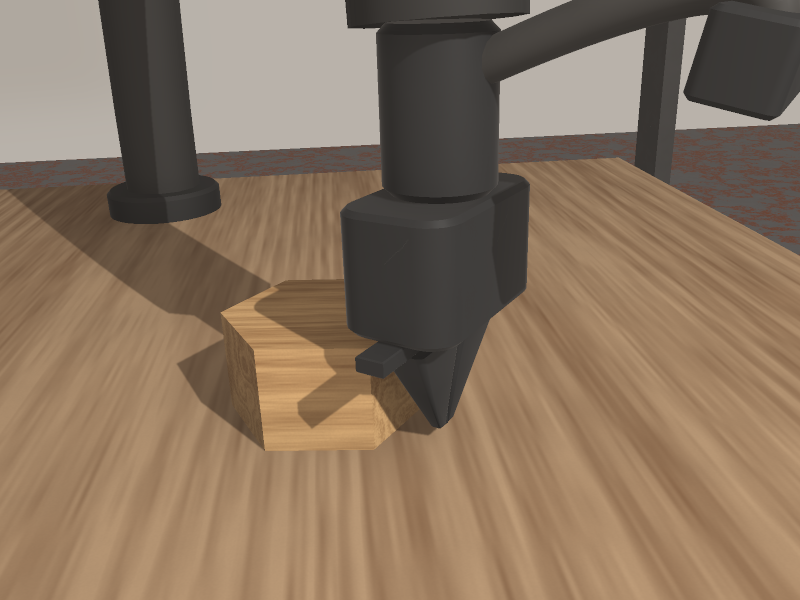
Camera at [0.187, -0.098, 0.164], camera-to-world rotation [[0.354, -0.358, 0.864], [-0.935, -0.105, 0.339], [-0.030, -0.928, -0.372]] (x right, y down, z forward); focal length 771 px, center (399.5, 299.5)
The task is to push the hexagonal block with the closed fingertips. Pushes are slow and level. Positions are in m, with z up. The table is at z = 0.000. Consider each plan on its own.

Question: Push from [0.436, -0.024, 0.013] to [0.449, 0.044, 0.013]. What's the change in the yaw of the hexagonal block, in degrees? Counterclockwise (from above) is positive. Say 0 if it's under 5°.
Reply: 0

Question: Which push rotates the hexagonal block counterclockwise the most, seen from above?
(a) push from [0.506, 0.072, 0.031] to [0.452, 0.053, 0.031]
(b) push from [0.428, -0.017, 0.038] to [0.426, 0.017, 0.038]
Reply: (a)

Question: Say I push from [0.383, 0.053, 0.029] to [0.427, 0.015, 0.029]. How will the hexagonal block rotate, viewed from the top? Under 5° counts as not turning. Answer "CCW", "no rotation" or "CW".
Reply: CCW

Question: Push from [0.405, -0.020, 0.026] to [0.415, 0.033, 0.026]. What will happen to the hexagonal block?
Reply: It slides, and turns clockwise by about 20° (seen from above).
